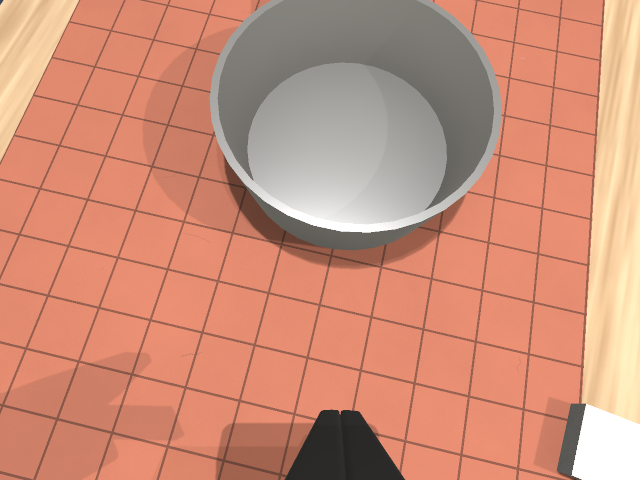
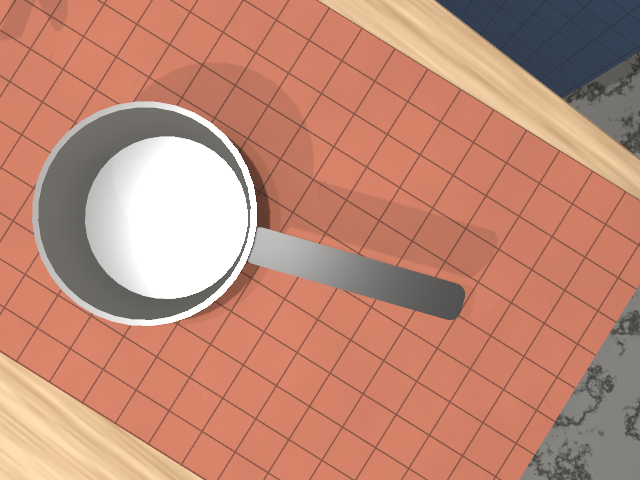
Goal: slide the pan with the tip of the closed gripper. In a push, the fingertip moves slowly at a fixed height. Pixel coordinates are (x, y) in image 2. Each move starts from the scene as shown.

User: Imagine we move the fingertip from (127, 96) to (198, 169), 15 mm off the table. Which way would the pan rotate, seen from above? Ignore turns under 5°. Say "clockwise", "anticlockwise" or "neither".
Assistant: clockwise

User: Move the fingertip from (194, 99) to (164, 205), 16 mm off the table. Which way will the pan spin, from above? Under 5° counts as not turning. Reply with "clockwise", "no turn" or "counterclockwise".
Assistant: counterclockwise

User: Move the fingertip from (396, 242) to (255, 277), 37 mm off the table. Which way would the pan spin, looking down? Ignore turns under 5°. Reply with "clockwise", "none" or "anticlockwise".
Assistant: clockwise
